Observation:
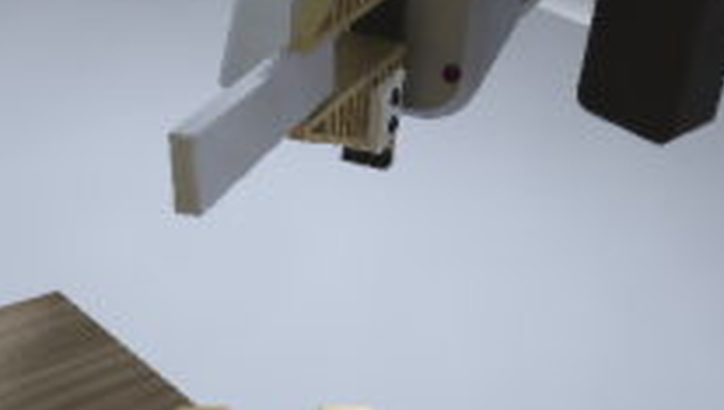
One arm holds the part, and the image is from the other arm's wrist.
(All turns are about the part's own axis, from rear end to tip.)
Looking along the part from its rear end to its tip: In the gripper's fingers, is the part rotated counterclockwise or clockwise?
clockwise
